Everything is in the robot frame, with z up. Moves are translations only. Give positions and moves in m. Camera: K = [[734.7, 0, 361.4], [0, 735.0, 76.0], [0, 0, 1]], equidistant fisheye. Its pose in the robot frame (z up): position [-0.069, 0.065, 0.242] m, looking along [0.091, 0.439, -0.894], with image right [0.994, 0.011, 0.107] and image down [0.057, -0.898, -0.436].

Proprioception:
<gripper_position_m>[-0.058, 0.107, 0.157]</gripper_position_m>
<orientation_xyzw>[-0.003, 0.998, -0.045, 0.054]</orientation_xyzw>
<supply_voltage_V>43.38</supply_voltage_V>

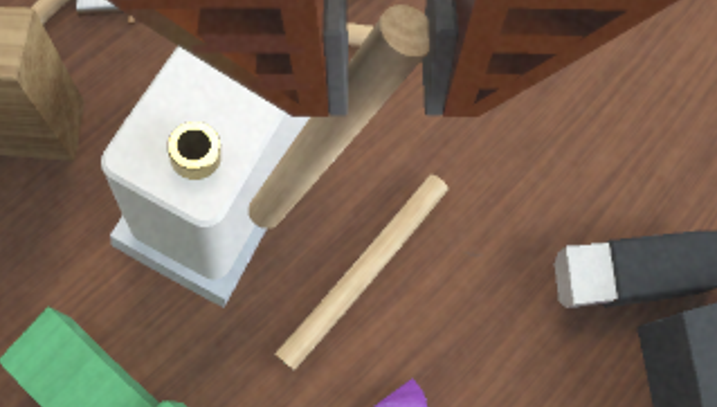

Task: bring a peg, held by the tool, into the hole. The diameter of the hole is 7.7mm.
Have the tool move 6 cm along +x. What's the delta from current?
[0.060, 0.000, 0.000]
